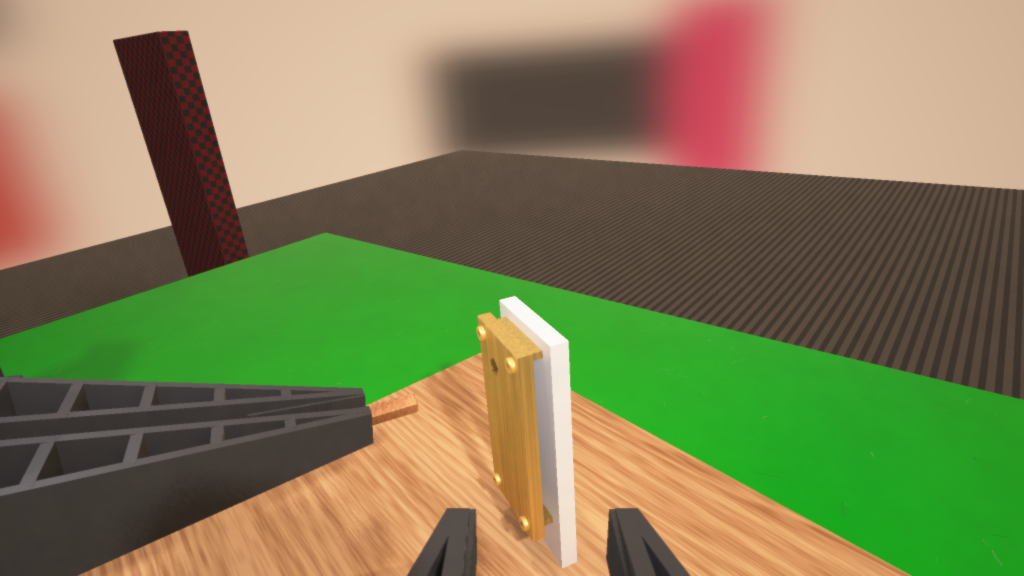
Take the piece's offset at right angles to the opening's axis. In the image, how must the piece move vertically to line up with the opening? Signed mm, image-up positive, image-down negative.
+4.2 mm
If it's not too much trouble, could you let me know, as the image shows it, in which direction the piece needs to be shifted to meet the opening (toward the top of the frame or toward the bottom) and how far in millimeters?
Toward the top of the frame, 4.2 mm
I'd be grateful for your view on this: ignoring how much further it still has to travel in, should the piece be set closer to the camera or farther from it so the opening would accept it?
closer
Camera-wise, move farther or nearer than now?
Nearer
